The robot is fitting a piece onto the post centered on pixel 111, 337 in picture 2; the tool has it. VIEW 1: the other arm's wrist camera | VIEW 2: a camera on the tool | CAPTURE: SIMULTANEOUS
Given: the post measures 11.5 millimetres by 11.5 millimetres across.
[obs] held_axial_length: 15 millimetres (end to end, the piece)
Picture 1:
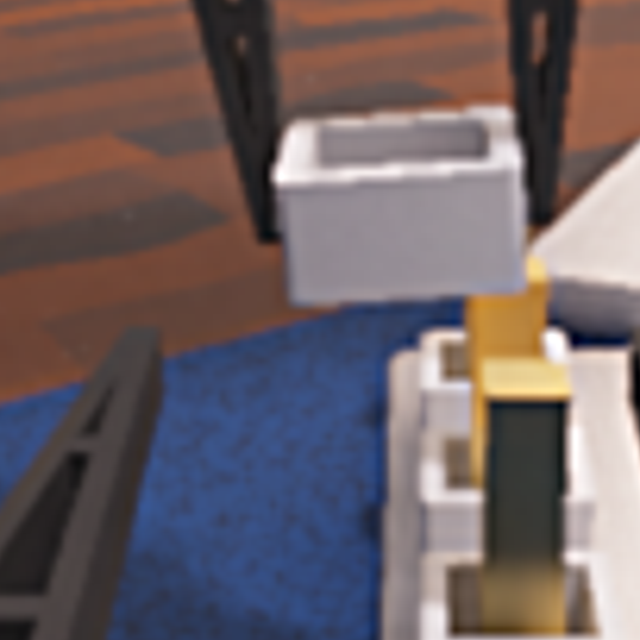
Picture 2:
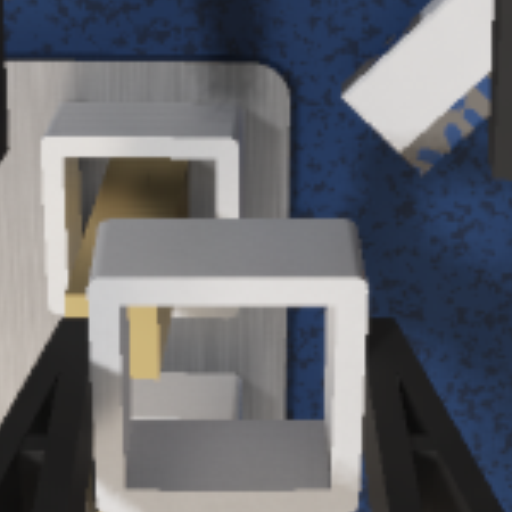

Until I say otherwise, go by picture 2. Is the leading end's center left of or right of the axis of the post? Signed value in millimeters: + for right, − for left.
13

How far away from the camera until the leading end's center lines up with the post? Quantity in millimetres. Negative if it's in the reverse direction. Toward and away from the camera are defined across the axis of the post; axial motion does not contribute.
14
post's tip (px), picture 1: (526, 378)
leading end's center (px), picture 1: (408, 261)
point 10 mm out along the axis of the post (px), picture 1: (527, 308)
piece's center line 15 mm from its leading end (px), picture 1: (399, 143)
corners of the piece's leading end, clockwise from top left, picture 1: (303, 234), (514, 220), (527, 293), (287, 308)
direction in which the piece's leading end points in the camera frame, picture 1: [0.07, 0.91, 0.40]
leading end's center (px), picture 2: (227, 334)
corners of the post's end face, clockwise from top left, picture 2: (64, 294), (157, 296), (159, 379), (68, 377)
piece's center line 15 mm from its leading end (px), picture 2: (227, 400)
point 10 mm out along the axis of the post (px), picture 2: (102, 375)
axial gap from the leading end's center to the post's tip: 20 mm
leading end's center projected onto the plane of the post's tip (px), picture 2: (237, 258)
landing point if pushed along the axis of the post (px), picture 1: (409, 413)

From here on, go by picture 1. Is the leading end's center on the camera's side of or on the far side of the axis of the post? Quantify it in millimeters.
camera's side, 12 mm

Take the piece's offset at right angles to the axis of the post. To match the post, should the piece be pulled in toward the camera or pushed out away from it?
Pushed out
